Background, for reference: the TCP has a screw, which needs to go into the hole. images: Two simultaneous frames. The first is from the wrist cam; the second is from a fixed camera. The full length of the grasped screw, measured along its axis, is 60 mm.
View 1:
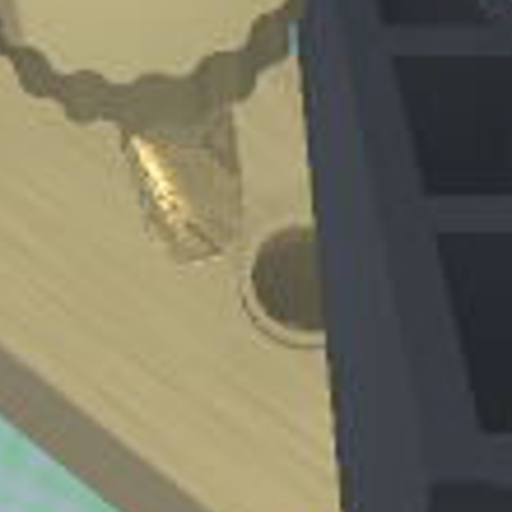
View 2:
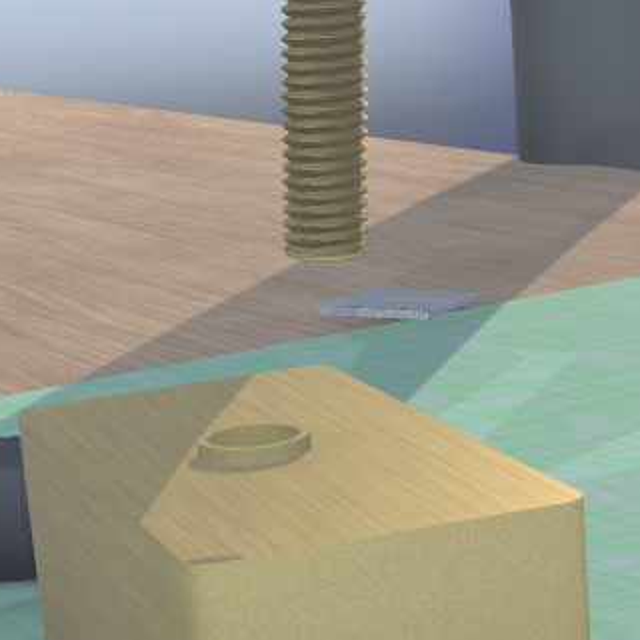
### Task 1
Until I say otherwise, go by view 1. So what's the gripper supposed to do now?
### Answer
Tilt the screw's top 5 deg right, pivoting on its tip. Move the screw 11.8 mm right and 3.1 mm away from the camera. Then slide it straight in.
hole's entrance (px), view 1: (305, 277)
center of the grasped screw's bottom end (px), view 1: (195, 214)
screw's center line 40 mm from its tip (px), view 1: (158, 38)
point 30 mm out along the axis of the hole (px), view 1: (329, 177)
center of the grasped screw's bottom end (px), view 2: (325, 253)
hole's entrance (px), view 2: (253, 435)
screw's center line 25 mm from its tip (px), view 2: (324, 32)
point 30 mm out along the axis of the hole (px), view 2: (230, 186)
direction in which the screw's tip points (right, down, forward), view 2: [0.01, 0.94, 0.34]
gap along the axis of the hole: 22.2 mm
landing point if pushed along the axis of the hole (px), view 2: (340, 440)
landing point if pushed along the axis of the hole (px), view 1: (189, 285)
